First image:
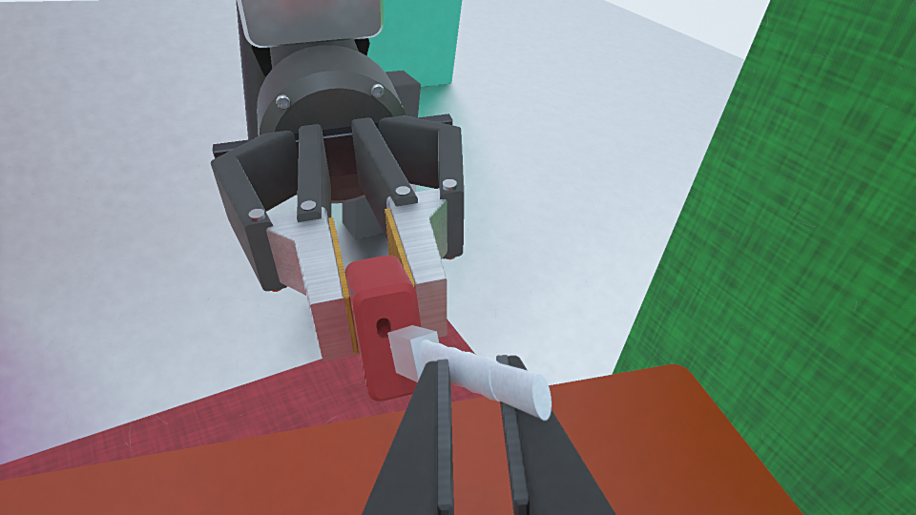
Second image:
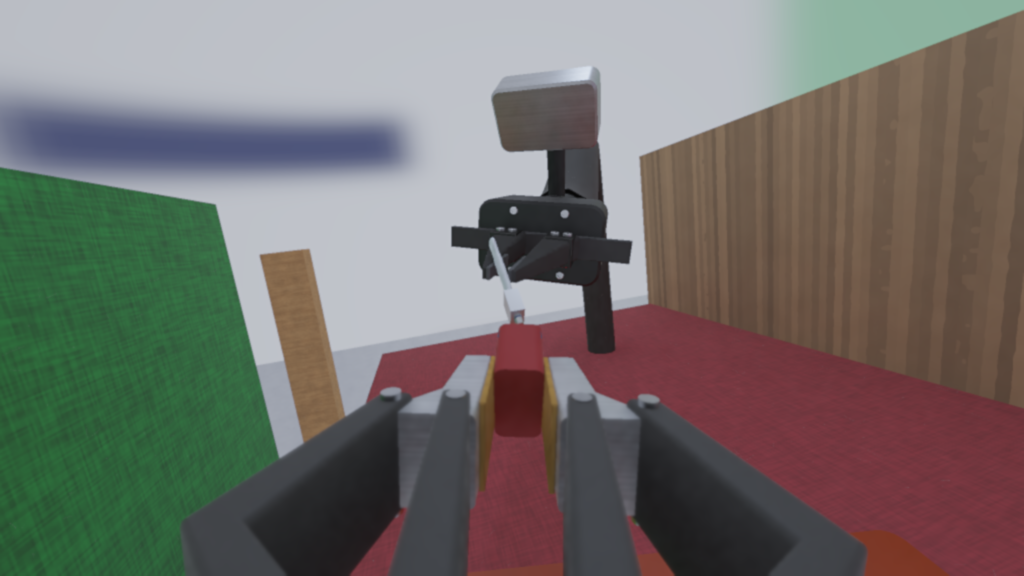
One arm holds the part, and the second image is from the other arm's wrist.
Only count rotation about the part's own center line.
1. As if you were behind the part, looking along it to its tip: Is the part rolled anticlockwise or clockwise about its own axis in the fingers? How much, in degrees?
Anticlockwise, 8 deg

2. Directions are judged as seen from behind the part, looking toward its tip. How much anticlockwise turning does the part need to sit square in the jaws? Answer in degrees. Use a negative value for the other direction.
-8

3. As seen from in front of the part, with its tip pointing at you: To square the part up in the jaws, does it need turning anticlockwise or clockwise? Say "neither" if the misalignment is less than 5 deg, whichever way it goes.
Anticlockwise

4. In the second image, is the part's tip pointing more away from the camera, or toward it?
Toward
